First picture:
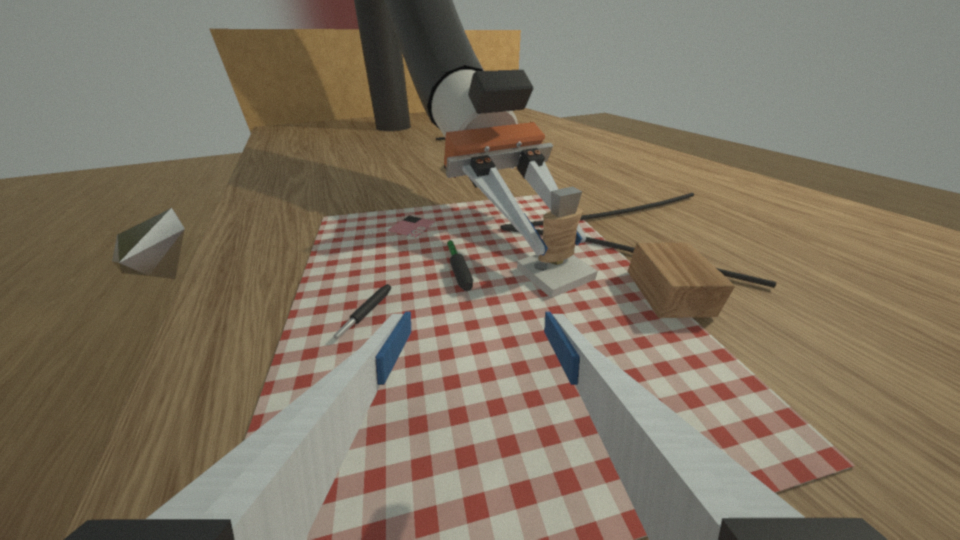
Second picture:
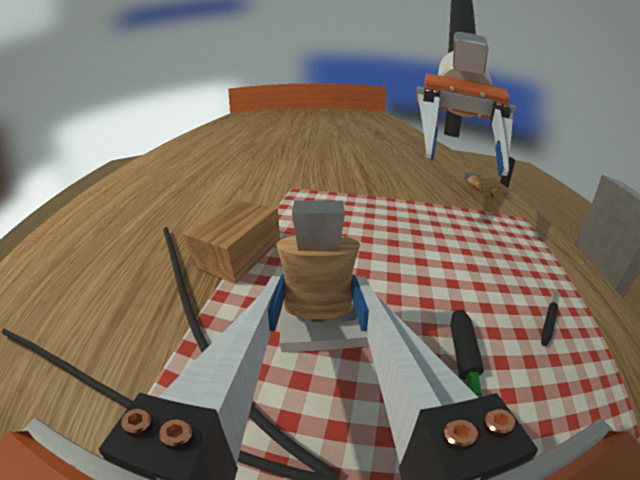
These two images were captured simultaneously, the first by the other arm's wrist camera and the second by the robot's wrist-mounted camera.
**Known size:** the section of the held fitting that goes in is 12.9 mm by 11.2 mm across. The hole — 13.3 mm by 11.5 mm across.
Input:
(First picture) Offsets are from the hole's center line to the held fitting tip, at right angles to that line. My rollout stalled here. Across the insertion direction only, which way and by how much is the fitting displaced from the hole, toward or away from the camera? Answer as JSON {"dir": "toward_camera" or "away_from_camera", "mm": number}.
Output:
{"dir": "away_from_camera", "mm": 11}

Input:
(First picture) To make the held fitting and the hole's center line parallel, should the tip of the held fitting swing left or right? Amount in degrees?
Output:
0 degrees
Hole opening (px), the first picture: (541, 266)
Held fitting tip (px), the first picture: (555, 261)
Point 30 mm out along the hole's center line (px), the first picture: (545, 234)
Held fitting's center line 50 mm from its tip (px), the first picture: (564, 205)
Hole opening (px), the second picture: (347, 312)
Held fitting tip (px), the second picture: (318, 314)
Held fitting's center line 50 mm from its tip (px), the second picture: (318, 232)
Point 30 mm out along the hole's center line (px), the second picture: (351, 268)
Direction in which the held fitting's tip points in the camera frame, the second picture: [-0.01, 0.84, 0.55]
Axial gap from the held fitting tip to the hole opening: 0 mm
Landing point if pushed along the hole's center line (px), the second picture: (318, 314)
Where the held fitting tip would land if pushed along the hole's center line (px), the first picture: (555, 261)

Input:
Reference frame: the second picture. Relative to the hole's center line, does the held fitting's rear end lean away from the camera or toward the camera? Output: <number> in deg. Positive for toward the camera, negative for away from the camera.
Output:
0

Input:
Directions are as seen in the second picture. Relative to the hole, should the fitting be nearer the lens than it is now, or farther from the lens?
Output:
Farther

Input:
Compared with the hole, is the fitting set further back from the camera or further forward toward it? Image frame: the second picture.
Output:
Further forward
